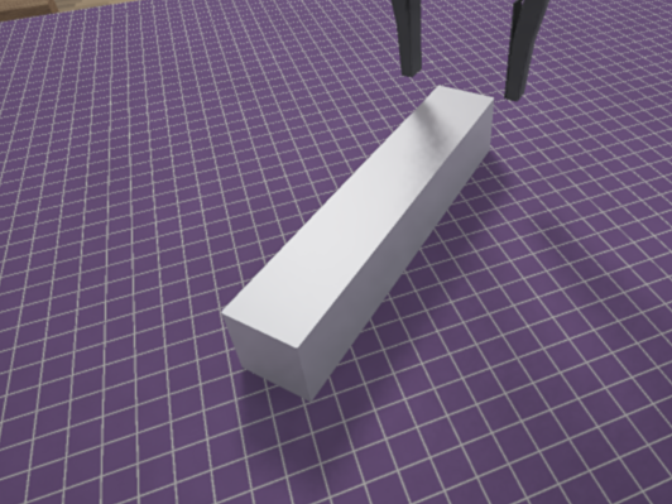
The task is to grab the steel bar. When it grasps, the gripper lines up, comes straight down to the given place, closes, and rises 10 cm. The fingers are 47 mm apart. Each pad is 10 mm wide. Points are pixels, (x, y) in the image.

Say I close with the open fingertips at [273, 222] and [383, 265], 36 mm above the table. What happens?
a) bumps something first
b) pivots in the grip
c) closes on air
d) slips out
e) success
c
